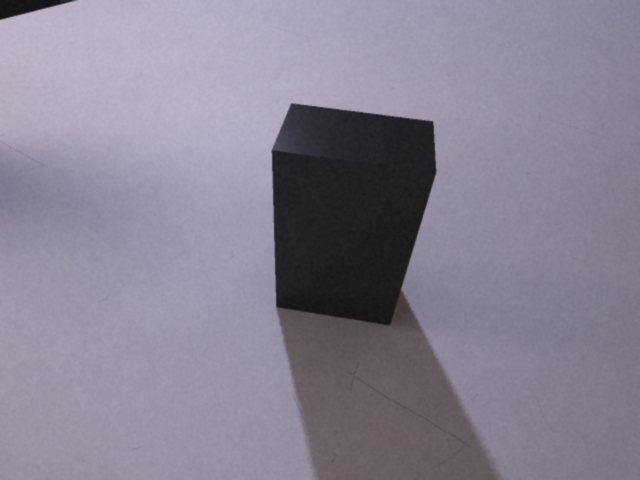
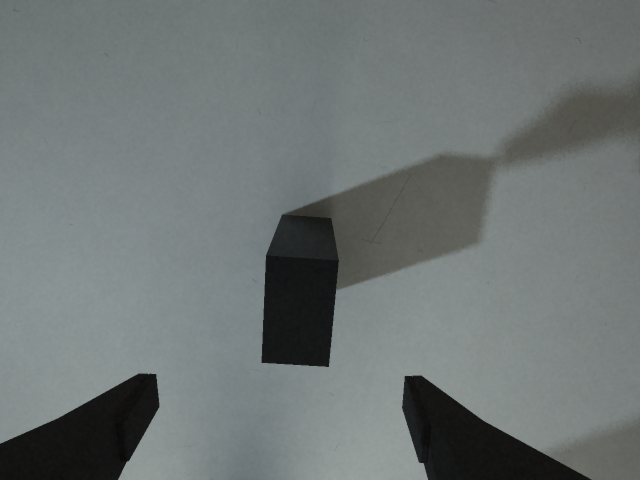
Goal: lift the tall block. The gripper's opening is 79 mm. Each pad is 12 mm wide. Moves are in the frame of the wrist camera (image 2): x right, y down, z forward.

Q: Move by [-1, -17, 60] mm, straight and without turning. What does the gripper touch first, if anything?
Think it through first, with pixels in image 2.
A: Path of the gripper's tip: [281, 390] to [292, 308]
Height above the table: 143 mm to 81 mm
Nothing is in the way.
Answer: Nothing

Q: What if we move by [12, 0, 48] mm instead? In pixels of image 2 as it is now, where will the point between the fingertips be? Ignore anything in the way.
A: [319, 350]

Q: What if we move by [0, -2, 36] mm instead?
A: [289, 352]
